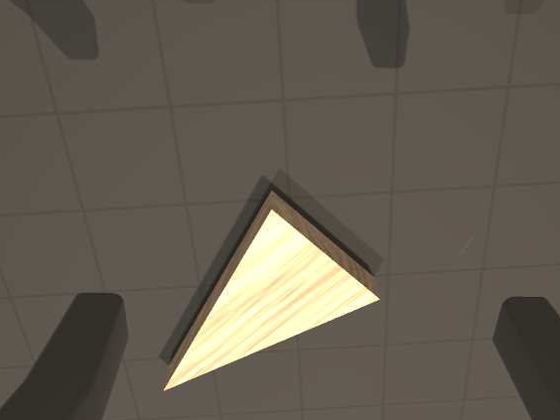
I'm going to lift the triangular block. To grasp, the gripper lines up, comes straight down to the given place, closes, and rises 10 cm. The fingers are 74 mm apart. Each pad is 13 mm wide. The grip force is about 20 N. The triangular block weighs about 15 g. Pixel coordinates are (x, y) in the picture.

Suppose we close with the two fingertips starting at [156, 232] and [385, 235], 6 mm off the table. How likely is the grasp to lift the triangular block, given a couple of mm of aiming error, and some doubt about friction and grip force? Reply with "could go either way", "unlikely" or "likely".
could go either way
